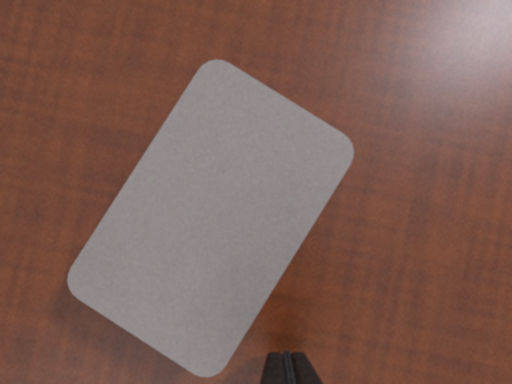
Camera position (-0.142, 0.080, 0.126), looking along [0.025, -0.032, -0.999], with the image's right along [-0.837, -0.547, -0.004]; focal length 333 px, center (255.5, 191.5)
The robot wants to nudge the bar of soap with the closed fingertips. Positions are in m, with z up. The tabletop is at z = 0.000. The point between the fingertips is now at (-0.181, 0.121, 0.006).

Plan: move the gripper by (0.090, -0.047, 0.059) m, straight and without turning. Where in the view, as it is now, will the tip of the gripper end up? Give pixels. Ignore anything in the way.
(52, 28)

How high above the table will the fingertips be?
0.065 m

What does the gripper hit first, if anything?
The bar of soap
